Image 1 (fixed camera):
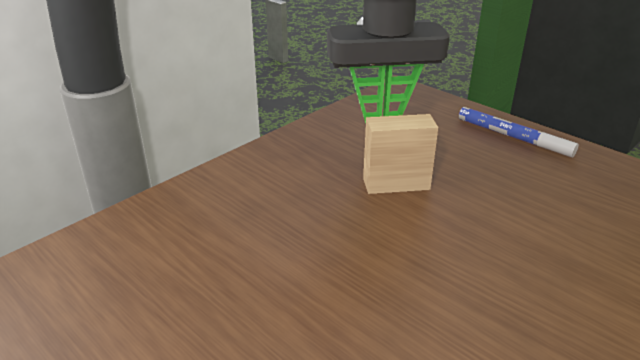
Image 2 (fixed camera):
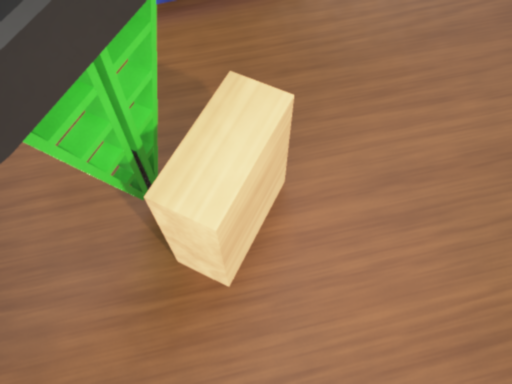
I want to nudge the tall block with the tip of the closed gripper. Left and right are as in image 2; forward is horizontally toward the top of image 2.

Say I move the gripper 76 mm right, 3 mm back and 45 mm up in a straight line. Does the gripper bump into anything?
Yes
